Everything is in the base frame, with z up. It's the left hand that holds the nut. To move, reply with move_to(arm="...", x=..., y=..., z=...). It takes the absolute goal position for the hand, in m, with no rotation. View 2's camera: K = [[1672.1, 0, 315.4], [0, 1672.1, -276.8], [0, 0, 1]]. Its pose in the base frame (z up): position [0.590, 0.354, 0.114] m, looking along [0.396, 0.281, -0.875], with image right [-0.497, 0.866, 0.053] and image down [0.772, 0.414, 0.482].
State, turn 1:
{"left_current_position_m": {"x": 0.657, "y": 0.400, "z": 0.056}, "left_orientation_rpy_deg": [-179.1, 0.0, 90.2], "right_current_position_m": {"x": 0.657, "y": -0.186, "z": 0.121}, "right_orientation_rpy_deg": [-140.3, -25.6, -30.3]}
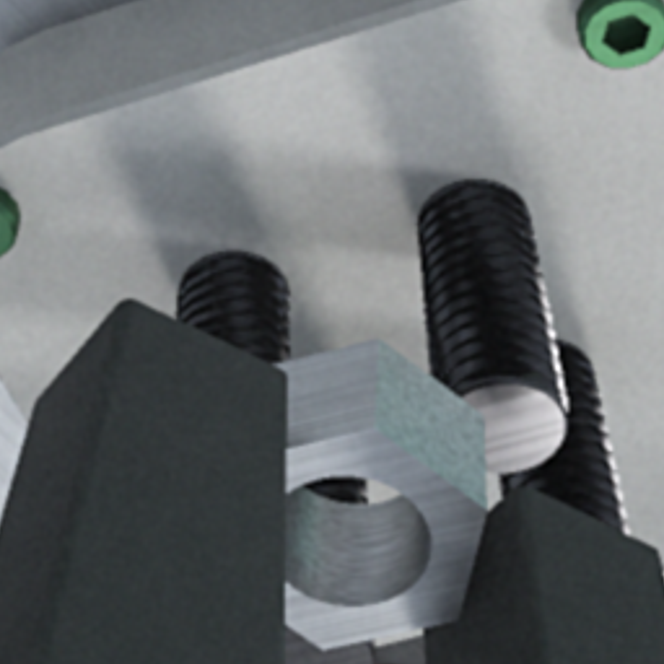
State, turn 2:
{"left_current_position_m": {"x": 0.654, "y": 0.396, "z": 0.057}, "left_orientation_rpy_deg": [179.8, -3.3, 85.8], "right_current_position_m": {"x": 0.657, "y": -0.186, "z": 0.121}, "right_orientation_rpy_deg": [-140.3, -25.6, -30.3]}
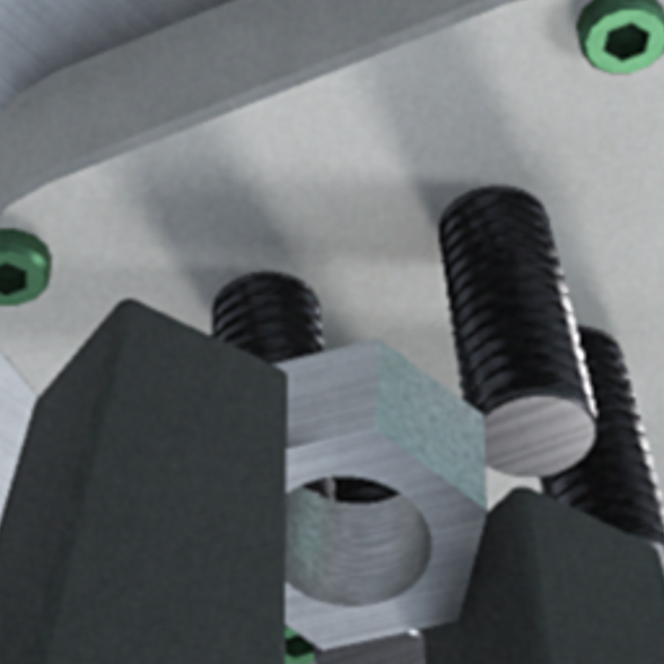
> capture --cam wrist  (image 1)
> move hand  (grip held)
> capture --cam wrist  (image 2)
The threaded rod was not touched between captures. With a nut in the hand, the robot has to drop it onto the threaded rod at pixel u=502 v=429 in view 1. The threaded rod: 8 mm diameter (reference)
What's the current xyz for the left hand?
{"x": 0.654, "y": 0.396, "z": 0.057}
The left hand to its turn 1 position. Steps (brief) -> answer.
Now at {"x": 0.654, "y": 0.396, "z": 0.057}
Move by {"x": 0.003, "y": 0.004, "z": -0.001}
x: 0.654 + 0.003 = 0.657
y: 0.396 + 0.004 = 0.400
z: 0.057 - 0.001 = 0.056
Answer: move_to(arm="left", x=0.657, y=0.400, z=0.056)
